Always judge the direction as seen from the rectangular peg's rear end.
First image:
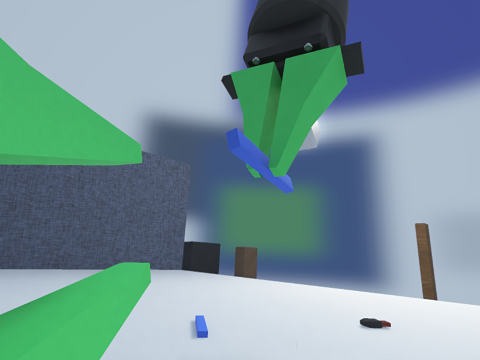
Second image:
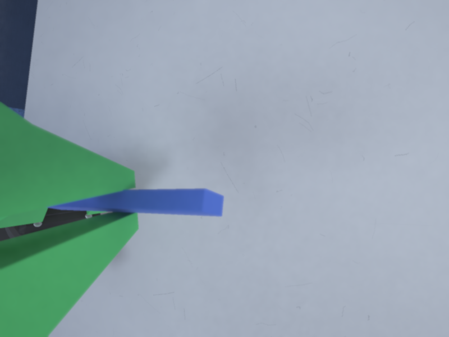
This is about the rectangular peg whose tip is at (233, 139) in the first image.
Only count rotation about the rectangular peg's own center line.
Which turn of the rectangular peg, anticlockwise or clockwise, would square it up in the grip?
Anticlockwise
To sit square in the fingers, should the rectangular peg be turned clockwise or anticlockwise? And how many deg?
19.1 degrees anticlockwise
